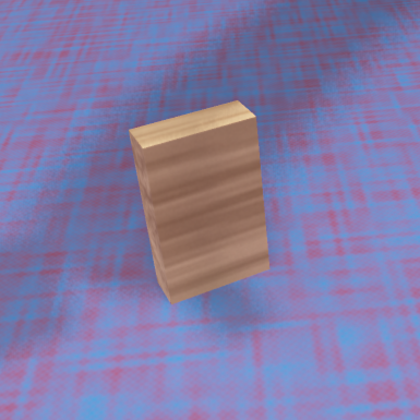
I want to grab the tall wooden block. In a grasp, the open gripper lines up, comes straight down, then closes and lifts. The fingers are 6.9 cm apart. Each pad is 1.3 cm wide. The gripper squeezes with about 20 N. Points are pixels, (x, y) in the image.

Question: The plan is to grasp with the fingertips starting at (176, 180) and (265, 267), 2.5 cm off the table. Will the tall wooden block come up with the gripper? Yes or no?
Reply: Yes
